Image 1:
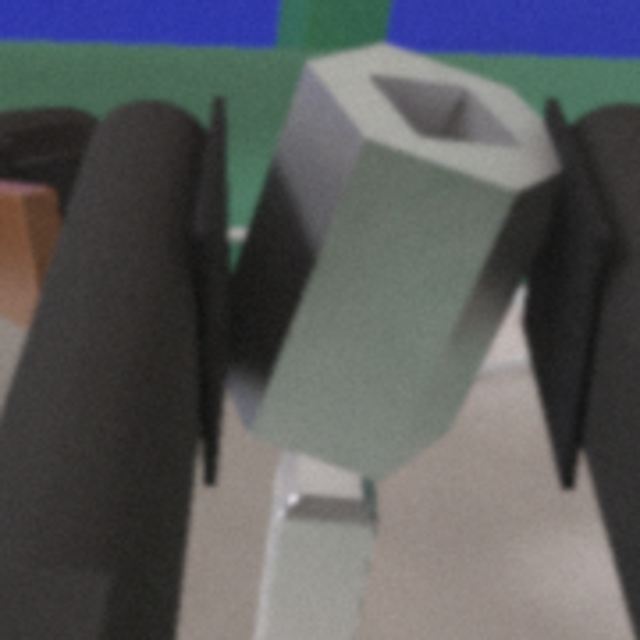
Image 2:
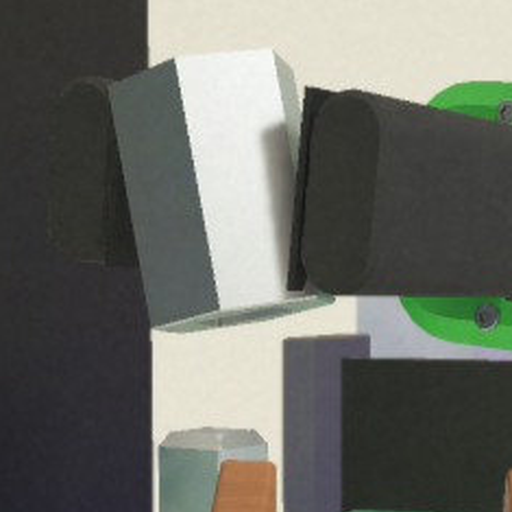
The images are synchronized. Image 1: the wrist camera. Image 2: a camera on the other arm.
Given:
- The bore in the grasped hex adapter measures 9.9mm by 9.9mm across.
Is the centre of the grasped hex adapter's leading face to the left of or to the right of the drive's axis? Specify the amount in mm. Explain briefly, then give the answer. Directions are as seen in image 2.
Leading end at [246, 316], drive at [213, 430]
Gap along the axis ≈ 13.2 mm
Pushed straight on, it lands at [246, 428]
Its miss has a component of 33.5 px to the right
Scale that way ≈ 8.52 px/mm
Offset = 33.5 / 8.52 = 3.9 mm
Answer: 3.9 mm right
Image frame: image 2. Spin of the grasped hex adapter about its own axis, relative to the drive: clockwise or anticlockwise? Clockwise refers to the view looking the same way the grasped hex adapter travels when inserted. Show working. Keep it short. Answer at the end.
Across its leading end, its midline runs from [166, 332] to [327, 300]
Matched to the drive, that would run from [181, 332] to [314, 300]
So it's rolled about 23° anticlockwise
Answer: Anticlockwise
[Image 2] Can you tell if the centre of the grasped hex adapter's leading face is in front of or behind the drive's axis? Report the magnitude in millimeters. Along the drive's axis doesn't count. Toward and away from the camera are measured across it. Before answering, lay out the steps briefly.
Image 2: leading end at [246, 316], drive at [213, 430]
Image 1: leading end at [327, 390], drive at [329, 473]
Let g be the gap along the axis, d the offset away from image 2's camera, and s the offset to the right in image 2
s ≈ 3.9 mm
In image 2 it looks 13.3 mm out along the axis: 1.0 g + 0.09 d = 13.3
In image 1 it looks -1.4 mm across the axis (right is positive): 0.69 d - 0.72 s = -1.4
Solving: g = 13.1 mm, d = 2.0 mm
Answer: 2.0 mm behind
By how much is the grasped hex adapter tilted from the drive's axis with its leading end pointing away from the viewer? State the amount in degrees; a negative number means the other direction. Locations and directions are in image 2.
-6
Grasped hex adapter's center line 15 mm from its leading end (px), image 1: [385, 252]
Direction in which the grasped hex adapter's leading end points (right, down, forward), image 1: [-0.30, 0.84, 0.45]
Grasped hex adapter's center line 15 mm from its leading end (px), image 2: [223, 191]
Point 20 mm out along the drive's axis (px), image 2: [211, 257]
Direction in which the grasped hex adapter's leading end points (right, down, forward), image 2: [0.18, 0.98, -0.01]
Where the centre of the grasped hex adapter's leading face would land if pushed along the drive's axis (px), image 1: [310, 501]
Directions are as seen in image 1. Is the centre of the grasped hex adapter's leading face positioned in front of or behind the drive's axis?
In front
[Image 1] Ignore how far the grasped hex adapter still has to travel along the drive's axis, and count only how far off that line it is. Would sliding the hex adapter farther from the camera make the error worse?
No
